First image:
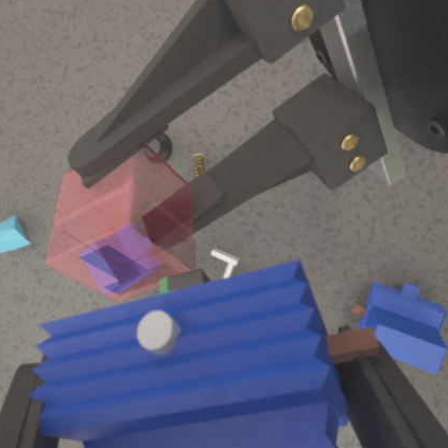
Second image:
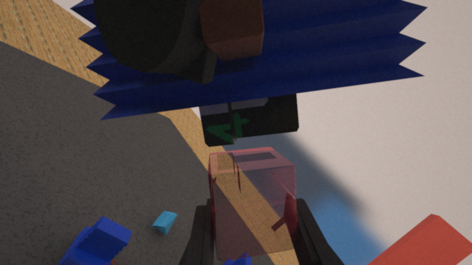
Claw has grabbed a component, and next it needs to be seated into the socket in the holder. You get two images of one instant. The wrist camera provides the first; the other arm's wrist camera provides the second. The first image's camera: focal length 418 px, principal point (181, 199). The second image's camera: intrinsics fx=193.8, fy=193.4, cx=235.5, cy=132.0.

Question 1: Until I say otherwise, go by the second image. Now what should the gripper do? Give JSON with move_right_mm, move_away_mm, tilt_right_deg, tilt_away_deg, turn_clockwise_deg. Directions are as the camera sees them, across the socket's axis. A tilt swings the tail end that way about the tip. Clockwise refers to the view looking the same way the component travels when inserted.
{"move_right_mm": -2.7, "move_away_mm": 17.9, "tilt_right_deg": 3, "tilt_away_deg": 2, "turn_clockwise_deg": -13}
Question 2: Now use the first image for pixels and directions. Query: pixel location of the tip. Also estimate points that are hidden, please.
(198, 291)
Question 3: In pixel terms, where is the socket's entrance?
(122, 269)
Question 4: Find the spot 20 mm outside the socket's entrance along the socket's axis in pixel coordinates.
(116, 366)
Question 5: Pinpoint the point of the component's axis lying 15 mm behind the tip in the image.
(208, 381)
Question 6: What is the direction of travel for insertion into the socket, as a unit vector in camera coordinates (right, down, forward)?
[-0.03, -0.78, 0.63]
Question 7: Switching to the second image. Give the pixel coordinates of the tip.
(254, 132)
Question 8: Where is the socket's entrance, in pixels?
(245, 157)
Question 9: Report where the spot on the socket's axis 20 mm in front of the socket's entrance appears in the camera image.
(240, 93)
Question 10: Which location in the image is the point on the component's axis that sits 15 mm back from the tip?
(245, 60)
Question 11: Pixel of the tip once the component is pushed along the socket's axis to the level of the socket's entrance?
(257, 179)
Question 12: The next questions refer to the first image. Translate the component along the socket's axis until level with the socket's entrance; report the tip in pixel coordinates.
(195, 241)
